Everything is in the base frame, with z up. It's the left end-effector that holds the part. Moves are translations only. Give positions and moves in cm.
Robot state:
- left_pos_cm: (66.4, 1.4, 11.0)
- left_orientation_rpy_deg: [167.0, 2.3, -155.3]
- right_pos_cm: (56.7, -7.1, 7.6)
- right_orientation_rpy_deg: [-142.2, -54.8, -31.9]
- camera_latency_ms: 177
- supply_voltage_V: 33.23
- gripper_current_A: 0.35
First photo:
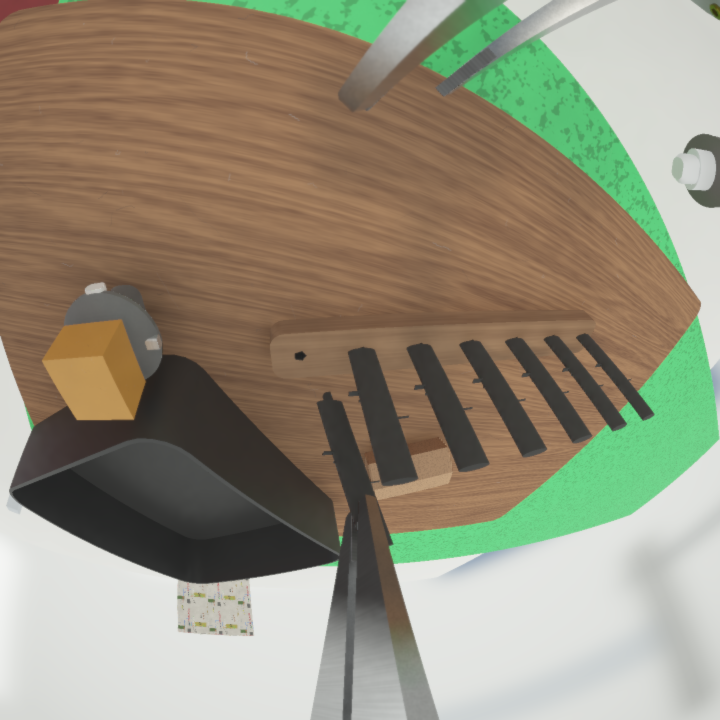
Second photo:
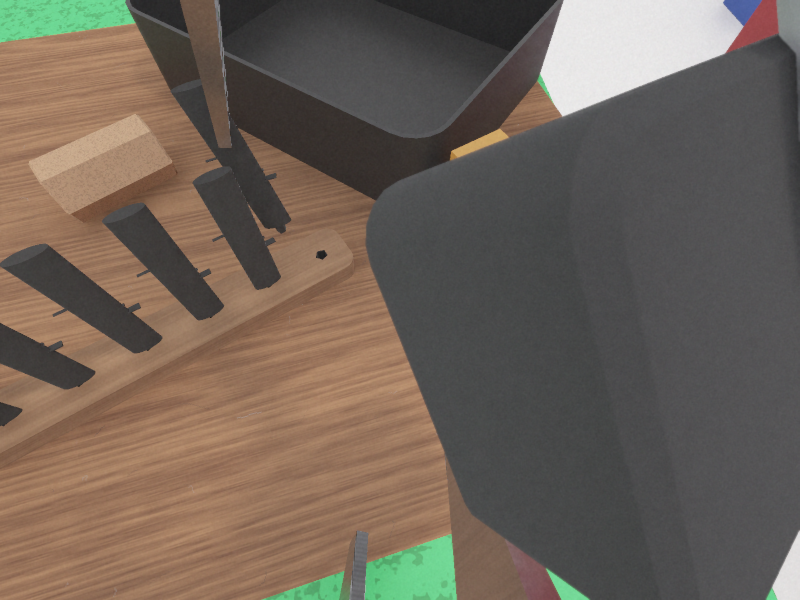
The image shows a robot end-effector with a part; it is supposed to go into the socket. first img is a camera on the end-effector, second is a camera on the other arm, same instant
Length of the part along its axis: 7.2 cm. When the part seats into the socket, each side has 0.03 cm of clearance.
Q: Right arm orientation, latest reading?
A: [-142.2, -54.8, -31.9]
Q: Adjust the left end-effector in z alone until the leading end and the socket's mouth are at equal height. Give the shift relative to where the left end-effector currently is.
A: (0.0, 0.0, -1.1)
